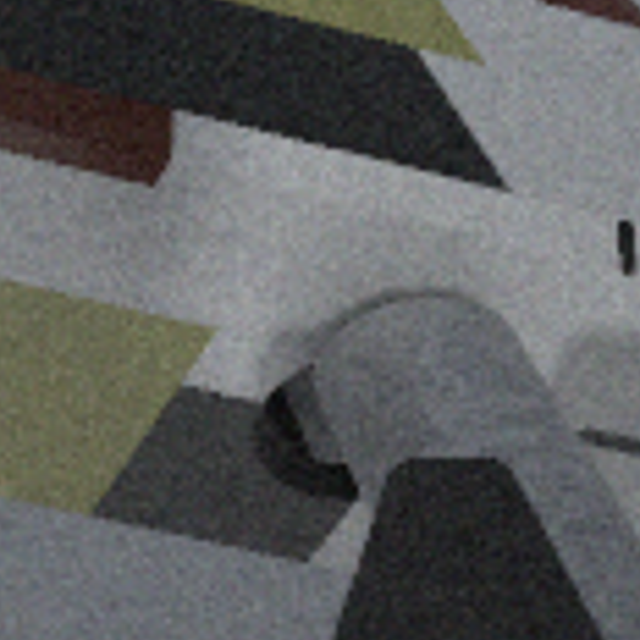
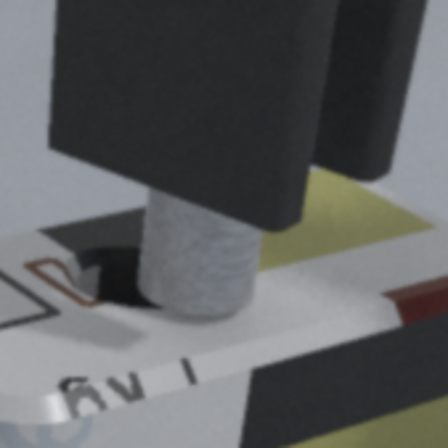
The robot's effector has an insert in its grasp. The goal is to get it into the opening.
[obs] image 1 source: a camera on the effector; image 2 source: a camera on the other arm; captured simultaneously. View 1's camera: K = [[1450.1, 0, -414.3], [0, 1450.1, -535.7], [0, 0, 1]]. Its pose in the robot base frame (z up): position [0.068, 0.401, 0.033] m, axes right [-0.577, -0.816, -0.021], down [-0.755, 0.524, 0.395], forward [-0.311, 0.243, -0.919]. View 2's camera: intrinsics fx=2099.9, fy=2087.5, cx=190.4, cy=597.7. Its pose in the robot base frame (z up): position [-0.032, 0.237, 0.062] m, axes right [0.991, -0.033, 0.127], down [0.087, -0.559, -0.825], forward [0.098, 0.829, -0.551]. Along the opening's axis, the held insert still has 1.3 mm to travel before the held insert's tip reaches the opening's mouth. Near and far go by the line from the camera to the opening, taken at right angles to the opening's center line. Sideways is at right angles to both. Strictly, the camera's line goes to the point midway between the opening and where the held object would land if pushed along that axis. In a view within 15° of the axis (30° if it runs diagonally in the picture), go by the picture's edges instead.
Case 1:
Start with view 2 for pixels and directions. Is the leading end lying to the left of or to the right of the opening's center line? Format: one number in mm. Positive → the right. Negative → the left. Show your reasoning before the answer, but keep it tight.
Leading end at (196, 288), opening at (134, 276)
Gap along the axis ≈ 1.3 mm
Pushed straight in, it lands at (194, 301)
Its miss has a component of 62.8 px to the right
Scale that way ≈ 11.02 px/mm
Offset = 62.8 / 11.02 = 5.7 mm
Final answer: 5.7
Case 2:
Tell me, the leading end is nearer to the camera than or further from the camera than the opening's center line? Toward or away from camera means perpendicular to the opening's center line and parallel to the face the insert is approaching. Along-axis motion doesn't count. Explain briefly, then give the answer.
View 2: leading end at (196, 288), opening at (134, 276)
View 1: leading end at (414, 365), opening at (375, 424)
Let g be the gap along the axis, d the offset away from view 2's camera, and s the offset to the right in view 2
s ≈ 5.7 mm
In view 2 it looks -0.3 mm out along the axis: 0.91 g + 0.42 d - 0.01 s = -0.3
In view 1 it looks 3.1 mm across the axis (right is positive): -1.0 d - 0.05 s = 3.1
Solving: g = 1.3 mm, d = -3.4 mm
Final answer: nearer
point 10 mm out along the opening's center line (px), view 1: (473, 631)
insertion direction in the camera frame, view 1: [0.02, -0.39, 0.92]
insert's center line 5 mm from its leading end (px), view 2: (202, 237)
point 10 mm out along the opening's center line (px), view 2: (147, 175)
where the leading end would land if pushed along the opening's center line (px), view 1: (402, 342)
